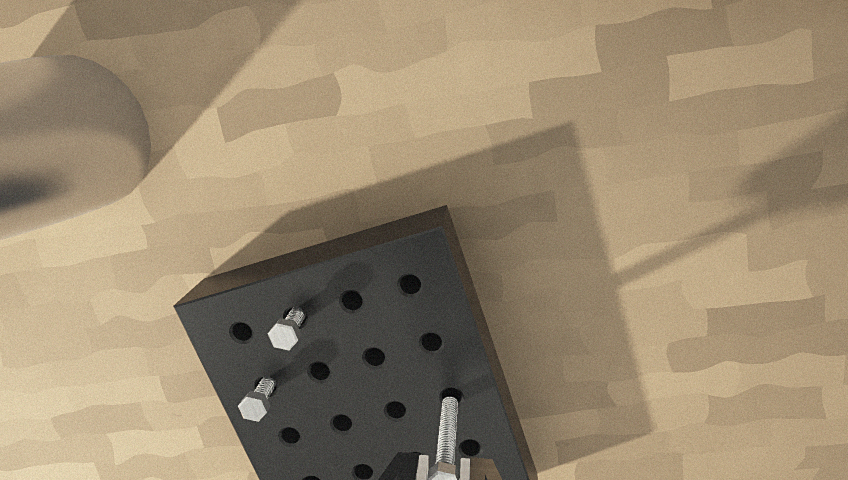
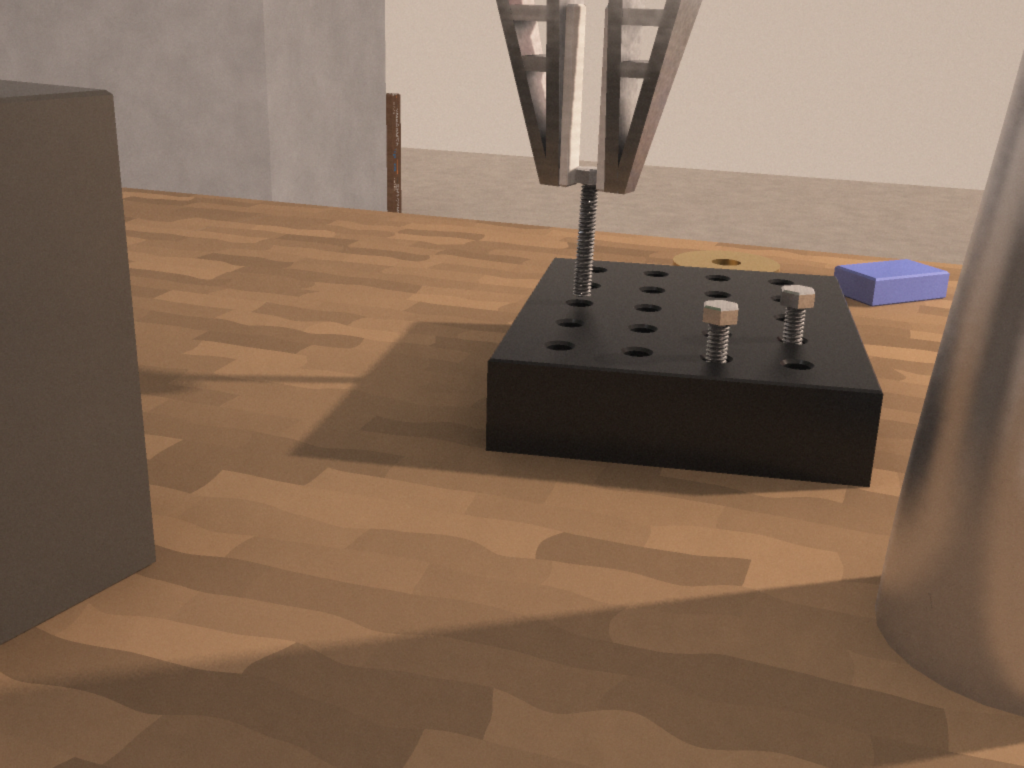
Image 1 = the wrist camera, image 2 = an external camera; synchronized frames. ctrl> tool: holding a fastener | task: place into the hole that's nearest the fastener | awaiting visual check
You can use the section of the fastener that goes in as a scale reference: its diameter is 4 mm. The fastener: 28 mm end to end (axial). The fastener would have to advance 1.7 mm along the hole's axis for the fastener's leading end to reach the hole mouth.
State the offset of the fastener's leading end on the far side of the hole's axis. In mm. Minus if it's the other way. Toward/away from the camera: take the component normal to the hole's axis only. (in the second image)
+0.1
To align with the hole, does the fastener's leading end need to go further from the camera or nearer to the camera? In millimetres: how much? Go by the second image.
Nearer, 0.1 mm
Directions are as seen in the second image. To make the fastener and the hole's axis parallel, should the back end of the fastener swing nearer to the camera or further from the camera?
Nearer
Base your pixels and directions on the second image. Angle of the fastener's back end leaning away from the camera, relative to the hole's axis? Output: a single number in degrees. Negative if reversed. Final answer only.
+3
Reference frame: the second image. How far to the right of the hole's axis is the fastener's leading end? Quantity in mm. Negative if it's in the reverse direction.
+0.4
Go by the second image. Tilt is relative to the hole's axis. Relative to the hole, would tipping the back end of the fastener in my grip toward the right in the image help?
No
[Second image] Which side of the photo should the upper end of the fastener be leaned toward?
The left.
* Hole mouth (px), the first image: [451, 397]
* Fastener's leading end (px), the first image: [450, 402]
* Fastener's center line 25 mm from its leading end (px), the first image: [443, 476]
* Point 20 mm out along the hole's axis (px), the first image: [447, 449]
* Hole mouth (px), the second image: [579, 303]
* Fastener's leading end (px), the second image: [581, 295]
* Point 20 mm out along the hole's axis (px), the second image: [583, 212]
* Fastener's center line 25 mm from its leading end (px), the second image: [590, 179]
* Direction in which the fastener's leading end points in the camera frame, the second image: [-0.06, 0.96, 0.29]
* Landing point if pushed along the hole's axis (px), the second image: [581, 302]
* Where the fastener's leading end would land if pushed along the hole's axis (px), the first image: [450, 398]
